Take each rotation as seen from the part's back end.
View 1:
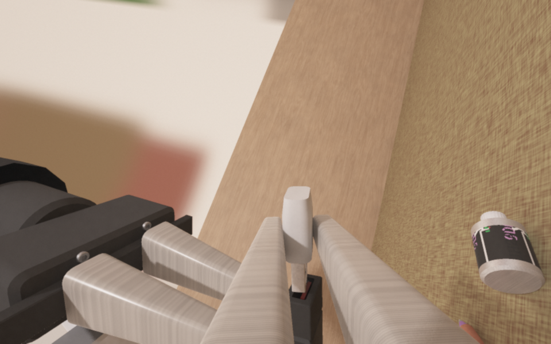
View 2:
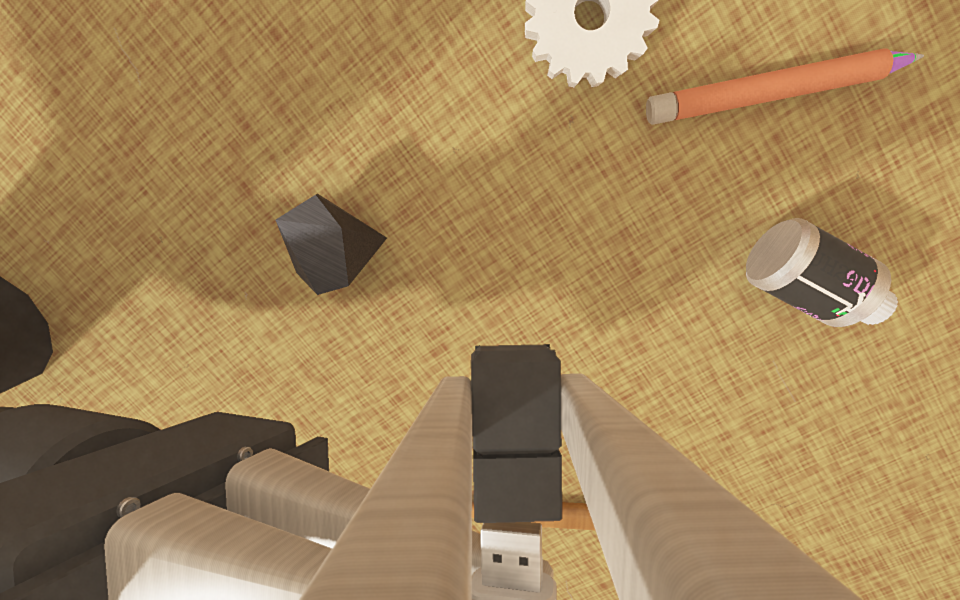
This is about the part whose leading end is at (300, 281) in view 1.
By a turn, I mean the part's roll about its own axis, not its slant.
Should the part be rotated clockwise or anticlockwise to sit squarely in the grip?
anticlockwise
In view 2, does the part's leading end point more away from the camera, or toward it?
toward
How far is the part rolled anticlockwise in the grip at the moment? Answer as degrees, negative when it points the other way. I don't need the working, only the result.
-11.0
